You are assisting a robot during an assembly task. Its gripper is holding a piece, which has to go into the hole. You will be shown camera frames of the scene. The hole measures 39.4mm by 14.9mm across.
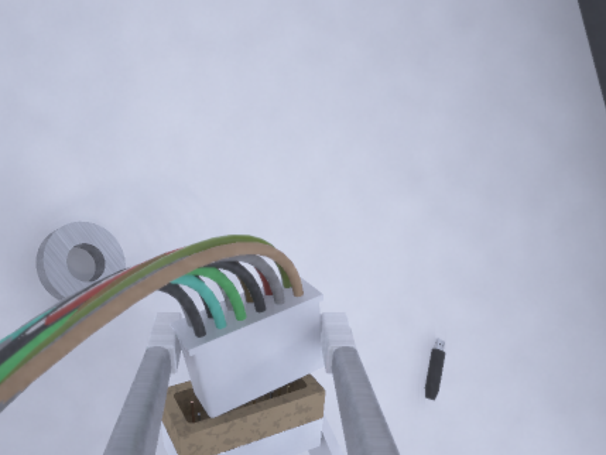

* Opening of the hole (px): [241, 390]
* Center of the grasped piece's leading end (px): [260, 378]
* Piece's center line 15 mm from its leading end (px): [252, 339]
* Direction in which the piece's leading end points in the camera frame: [0.16, 0.80, 0.58]
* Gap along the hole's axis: 3.4 mm
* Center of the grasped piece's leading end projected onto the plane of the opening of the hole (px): [259, 387]

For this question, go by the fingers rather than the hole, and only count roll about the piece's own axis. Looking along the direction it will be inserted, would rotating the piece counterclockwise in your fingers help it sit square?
No

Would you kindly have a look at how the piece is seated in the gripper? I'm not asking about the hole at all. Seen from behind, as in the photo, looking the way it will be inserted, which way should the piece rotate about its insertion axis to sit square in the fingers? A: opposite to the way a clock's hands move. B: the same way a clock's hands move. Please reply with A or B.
B

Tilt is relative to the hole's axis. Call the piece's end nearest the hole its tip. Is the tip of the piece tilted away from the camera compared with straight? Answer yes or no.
yes

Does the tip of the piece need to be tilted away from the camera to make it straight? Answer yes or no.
no

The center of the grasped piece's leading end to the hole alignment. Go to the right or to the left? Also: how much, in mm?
5.8 mm left

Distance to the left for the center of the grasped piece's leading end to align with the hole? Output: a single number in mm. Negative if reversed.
5.8

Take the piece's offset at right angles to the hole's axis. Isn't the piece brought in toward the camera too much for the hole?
No

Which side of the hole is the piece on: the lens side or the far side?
the far side

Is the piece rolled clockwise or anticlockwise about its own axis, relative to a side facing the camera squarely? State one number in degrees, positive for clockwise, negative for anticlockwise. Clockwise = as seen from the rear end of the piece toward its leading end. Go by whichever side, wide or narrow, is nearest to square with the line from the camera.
-20

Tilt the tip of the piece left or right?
Left

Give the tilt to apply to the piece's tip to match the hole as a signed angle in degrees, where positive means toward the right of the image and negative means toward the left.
-9°
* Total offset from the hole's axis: 5.9 mm
